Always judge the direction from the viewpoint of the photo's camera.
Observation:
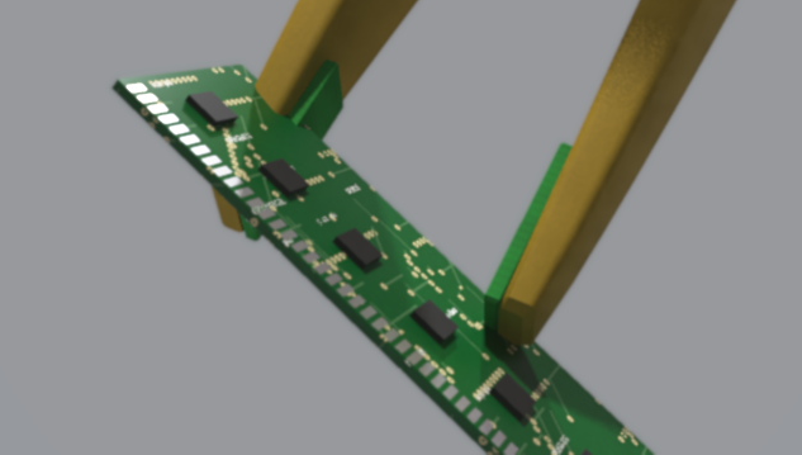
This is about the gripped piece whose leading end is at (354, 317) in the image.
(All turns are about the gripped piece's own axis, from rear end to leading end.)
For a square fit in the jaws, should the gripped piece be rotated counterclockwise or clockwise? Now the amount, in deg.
22.9° counterclockwise

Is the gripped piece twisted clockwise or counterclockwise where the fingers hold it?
Clockwise
